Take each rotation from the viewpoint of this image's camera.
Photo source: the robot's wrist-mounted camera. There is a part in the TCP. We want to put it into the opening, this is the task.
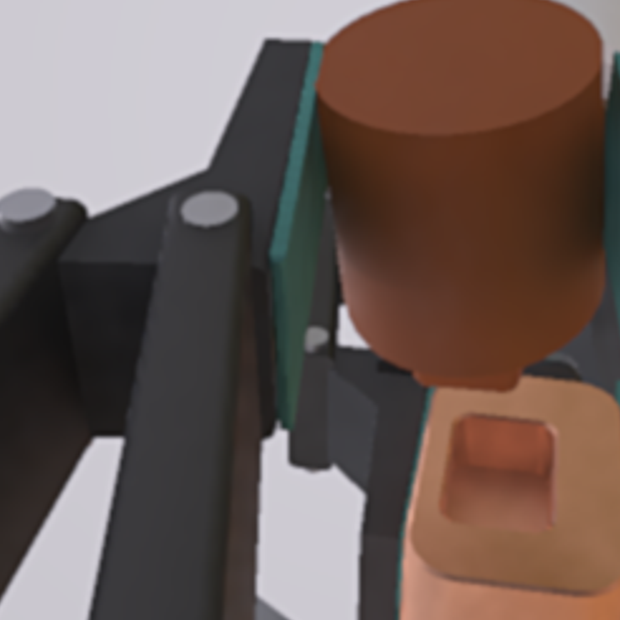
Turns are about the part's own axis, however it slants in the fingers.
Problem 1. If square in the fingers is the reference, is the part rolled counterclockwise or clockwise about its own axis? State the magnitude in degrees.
12 deg clockwise

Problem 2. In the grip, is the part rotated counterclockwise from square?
no
